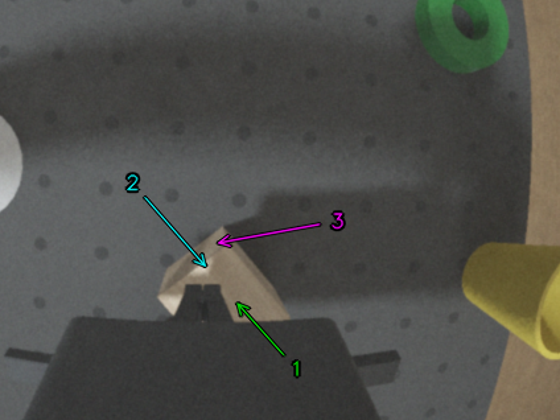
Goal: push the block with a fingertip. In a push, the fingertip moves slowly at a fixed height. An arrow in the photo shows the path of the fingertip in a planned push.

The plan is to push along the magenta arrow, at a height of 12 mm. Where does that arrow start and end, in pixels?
From (319, 224) to (219, 242)

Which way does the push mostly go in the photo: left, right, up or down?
left

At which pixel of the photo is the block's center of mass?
(222, 292)

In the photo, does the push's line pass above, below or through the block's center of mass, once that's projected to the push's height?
Above it

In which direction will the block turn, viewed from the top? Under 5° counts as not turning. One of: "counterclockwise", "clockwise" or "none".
counterclockwise
